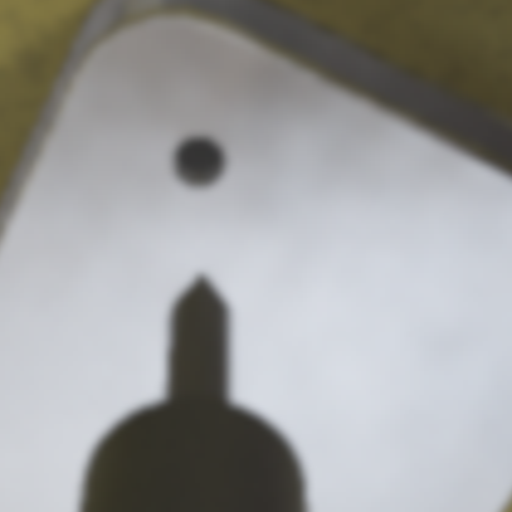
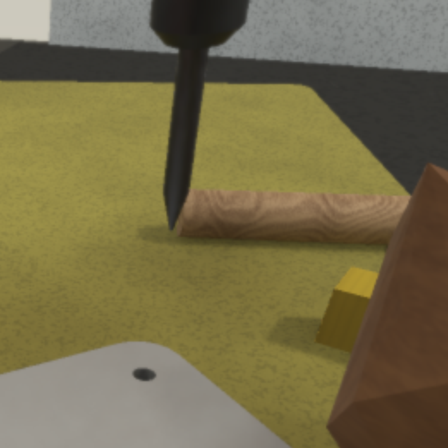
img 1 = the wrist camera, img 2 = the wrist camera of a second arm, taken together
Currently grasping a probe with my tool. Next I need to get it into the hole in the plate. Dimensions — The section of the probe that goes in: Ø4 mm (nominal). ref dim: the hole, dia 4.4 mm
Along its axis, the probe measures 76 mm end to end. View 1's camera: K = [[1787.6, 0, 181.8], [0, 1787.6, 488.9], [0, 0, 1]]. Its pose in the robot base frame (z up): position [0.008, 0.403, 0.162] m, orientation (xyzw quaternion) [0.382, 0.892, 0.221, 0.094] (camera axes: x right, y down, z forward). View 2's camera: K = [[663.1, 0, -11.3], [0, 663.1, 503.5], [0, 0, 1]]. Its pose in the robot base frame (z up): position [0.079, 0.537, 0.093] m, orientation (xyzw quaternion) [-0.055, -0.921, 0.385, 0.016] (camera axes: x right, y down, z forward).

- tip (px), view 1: x=202, y=276
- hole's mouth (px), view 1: x=199, y=162
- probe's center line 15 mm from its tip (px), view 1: x=198, y=383
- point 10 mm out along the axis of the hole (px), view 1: x=200, y=202
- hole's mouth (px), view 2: x=144, y=374
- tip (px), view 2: x=171, y=229
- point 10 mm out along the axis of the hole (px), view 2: x=152, y=326
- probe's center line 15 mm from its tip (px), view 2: x=183, y=127
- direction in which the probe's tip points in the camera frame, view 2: [0.08, 0.68, 0.73]
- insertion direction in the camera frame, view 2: [0.01, 0.71, 0.70]
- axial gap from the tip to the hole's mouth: 27.1 mm
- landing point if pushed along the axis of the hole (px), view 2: x=145, y=372
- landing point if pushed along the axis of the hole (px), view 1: x=198, y=155

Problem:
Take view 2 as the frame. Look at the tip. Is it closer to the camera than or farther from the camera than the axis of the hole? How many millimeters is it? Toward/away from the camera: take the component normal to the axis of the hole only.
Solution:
0.6 mm farther

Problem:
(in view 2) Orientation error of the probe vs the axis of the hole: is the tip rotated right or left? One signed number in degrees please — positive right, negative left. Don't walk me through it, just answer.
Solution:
3

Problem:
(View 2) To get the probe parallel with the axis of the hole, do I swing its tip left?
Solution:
yes

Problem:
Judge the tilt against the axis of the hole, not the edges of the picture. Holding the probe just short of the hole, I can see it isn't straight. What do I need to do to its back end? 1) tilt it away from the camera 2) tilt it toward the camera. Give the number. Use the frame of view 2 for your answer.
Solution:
1

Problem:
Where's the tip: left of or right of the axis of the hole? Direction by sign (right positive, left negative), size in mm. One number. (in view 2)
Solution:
0.2
